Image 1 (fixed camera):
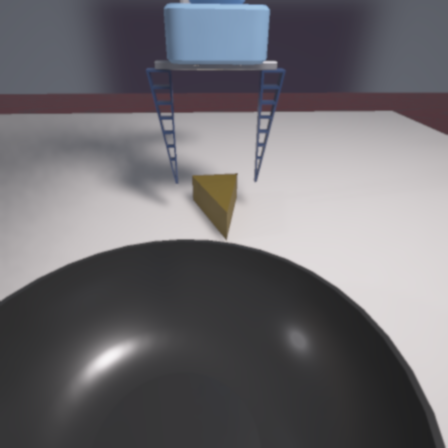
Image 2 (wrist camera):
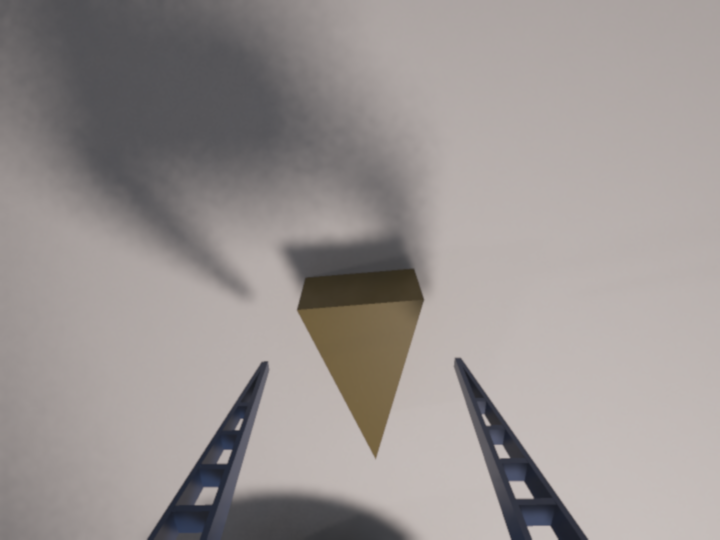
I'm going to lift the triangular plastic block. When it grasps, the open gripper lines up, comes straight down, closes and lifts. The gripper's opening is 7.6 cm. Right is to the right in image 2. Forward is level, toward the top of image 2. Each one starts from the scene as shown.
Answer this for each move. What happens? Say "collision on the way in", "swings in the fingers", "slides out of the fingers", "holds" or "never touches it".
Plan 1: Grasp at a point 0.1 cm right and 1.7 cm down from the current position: holds
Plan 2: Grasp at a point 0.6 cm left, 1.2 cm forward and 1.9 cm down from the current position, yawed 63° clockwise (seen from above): collision on the way in
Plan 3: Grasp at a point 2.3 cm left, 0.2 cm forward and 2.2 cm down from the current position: collision on the way in
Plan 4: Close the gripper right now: never touches it
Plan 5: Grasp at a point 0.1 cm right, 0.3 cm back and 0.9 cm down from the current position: holds
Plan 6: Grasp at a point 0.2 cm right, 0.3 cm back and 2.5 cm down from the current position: holds
